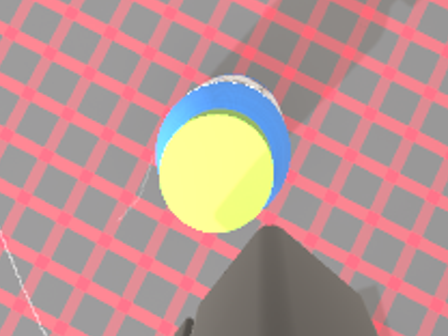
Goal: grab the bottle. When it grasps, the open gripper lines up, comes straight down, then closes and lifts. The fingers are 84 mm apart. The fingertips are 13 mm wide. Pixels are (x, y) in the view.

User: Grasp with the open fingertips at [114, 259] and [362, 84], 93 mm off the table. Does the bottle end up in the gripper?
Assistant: Yes.
